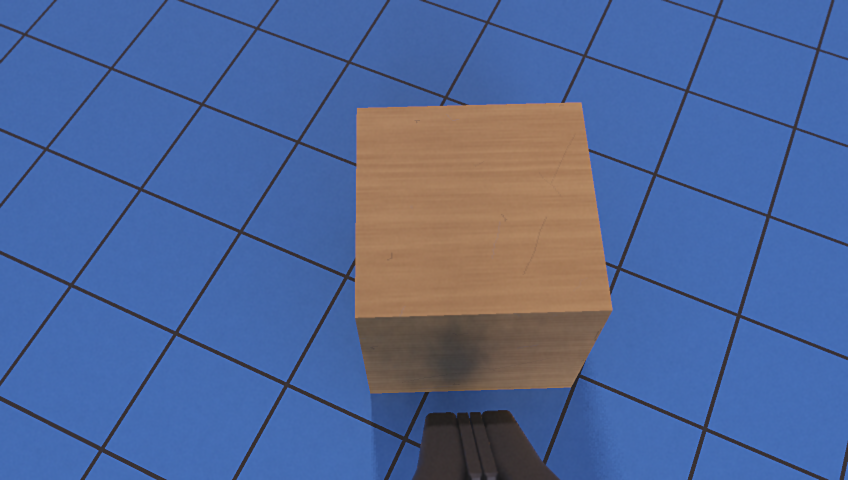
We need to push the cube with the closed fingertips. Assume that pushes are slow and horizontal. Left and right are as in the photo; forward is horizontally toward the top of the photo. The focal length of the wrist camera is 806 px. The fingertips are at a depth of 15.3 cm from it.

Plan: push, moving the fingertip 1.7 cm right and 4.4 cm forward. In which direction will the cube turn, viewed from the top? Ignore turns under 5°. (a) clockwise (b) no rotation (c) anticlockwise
c
